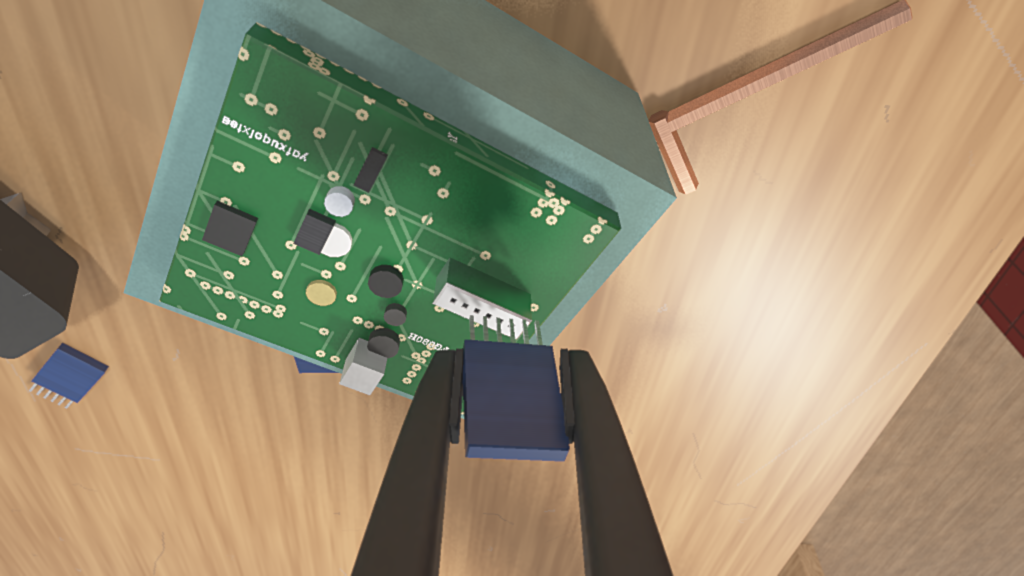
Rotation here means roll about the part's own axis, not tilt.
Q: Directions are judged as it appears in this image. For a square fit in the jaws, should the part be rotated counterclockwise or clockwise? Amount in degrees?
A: 11° counterclockwise
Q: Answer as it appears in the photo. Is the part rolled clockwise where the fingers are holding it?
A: yes
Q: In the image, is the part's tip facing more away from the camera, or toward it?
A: away
